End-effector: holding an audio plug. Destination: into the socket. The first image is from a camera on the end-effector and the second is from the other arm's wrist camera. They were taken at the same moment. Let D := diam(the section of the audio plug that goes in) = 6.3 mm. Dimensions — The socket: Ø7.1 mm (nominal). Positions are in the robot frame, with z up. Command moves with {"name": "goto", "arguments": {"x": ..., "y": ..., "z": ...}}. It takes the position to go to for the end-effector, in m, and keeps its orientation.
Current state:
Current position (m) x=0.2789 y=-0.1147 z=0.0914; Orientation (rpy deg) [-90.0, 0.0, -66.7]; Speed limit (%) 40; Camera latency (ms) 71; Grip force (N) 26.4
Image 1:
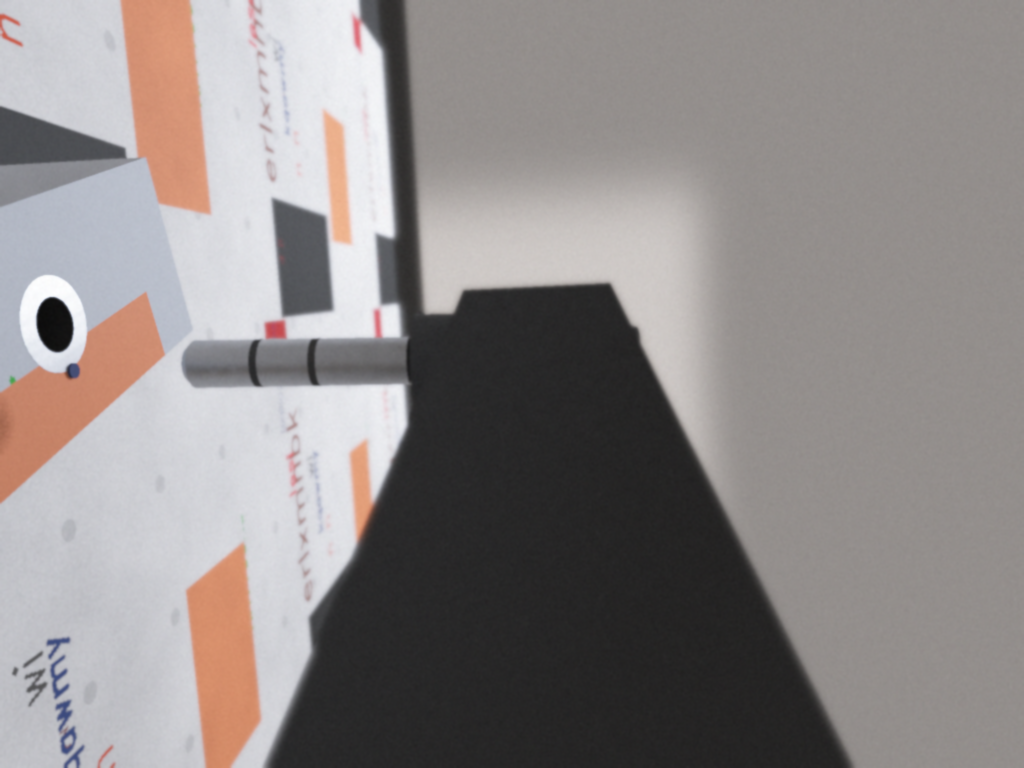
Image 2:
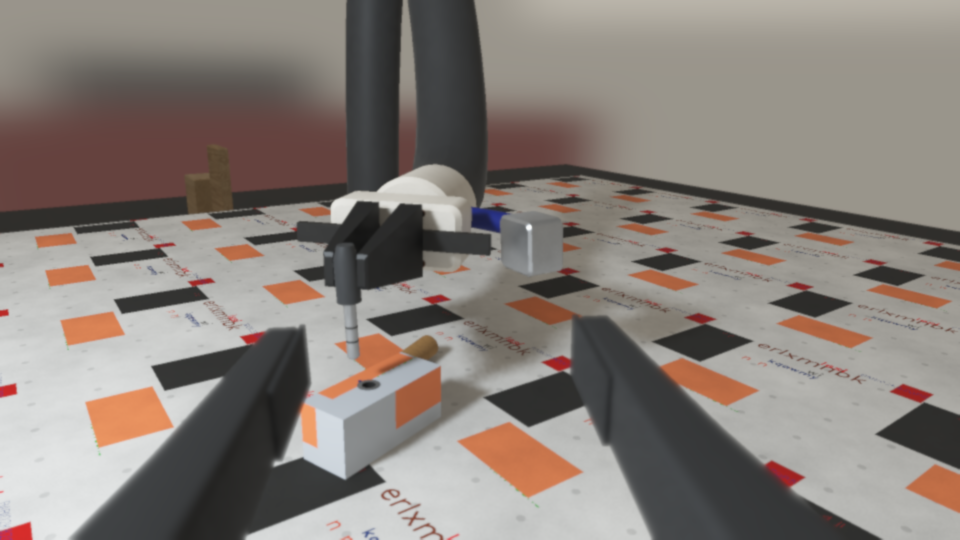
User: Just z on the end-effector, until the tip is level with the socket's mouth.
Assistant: {"name": "goto", "arguments": {"x": 0.2789, "y": -0.1147, "z": 0.0774}}
